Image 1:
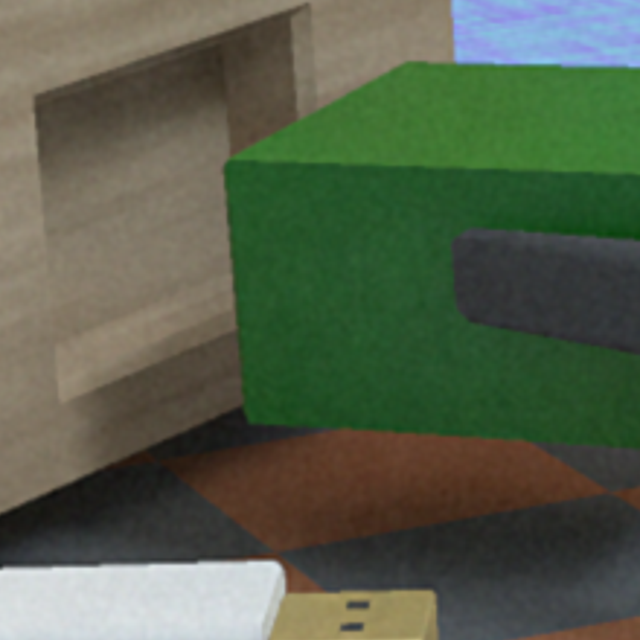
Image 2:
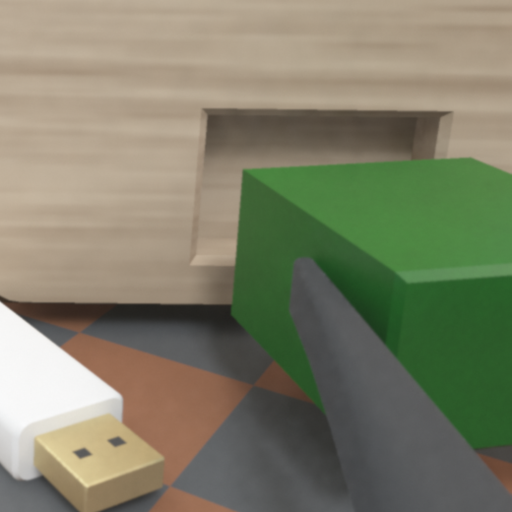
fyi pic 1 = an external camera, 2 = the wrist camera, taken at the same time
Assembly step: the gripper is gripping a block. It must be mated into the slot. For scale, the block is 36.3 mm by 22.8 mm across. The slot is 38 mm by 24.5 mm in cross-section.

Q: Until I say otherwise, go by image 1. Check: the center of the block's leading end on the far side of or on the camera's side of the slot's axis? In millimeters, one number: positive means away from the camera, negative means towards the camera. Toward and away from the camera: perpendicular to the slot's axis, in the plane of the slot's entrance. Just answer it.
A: 0.8

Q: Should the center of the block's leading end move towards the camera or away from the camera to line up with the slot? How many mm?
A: 0.8 mm towards
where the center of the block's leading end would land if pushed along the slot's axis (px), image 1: [191, 222]
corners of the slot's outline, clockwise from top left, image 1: [44, 107], [302, 19], [321, 278], [67, 384]
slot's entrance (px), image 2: [318, 190]
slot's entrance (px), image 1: [188, 196]
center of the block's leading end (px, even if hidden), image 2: [347, 233]
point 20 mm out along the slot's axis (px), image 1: [374, 215]
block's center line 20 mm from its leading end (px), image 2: [427, 286]
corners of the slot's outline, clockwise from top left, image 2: [209, 116], [444, 119], [421, 260], [197, 257]
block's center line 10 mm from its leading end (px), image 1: [425, 240]

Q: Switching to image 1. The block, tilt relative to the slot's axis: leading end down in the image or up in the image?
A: down

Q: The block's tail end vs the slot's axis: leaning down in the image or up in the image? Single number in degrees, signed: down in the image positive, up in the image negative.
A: -3
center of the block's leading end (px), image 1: [320, 235]
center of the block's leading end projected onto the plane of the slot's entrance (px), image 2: [317, 203]

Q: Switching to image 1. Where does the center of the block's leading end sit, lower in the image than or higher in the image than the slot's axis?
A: lower

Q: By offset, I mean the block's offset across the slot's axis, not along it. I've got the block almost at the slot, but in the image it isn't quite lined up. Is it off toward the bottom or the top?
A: bottom
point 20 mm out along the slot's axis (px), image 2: [363, 232]

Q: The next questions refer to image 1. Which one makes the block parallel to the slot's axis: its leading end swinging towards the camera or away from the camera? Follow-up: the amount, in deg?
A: 9 degrees away

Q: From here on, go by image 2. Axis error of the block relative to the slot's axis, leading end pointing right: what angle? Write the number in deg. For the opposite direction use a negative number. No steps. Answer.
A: -10

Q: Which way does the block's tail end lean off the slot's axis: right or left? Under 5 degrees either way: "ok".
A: right
